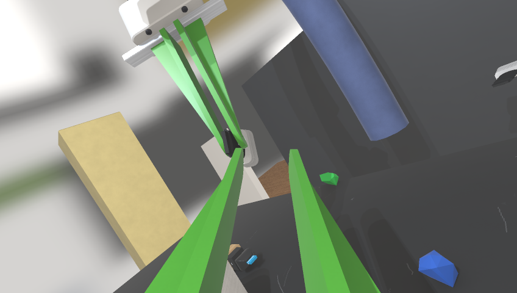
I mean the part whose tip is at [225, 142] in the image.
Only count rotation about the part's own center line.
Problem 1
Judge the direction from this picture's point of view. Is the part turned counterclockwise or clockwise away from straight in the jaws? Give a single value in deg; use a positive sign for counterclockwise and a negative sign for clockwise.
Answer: -16.5
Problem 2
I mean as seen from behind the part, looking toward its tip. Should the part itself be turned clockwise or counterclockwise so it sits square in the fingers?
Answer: Clockwise
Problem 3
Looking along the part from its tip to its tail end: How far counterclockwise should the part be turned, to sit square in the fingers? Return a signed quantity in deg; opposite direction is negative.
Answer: 16.5
